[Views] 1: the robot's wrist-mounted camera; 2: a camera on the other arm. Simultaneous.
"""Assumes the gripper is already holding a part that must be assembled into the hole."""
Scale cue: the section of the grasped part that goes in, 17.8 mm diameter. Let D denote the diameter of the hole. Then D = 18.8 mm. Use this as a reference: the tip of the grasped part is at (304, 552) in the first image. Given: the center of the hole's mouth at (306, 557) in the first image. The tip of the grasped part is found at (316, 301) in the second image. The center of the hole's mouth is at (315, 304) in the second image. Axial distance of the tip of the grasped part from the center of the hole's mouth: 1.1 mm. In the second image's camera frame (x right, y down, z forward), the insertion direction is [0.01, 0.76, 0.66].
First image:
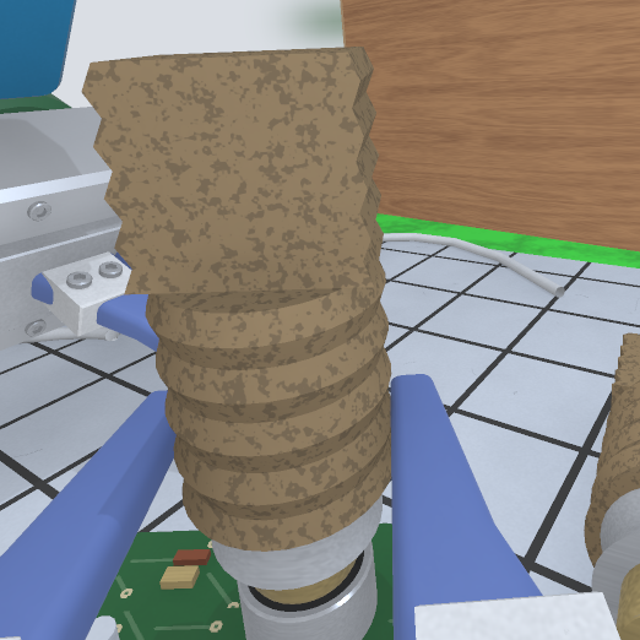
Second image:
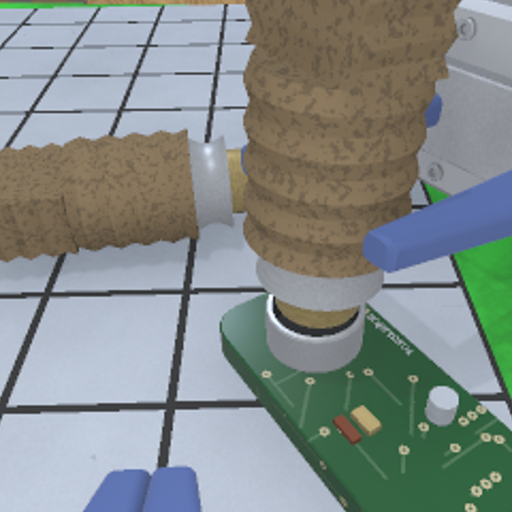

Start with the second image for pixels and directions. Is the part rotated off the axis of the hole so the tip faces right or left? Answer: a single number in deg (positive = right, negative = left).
-2
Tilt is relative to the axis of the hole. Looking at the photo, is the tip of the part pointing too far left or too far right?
It's pointing too far left.
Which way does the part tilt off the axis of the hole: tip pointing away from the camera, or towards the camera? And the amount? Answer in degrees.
towards, 4°
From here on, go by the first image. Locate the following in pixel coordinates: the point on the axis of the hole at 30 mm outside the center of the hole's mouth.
(285, 389)
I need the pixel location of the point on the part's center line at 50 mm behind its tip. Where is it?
(268, 264)
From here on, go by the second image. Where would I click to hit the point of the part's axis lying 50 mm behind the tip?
(340, 61)
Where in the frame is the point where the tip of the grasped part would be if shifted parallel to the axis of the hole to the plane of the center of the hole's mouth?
(316, 304)
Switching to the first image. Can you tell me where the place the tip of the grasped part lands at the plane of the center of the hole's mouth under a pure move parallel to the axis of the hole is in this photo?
(305, 557)
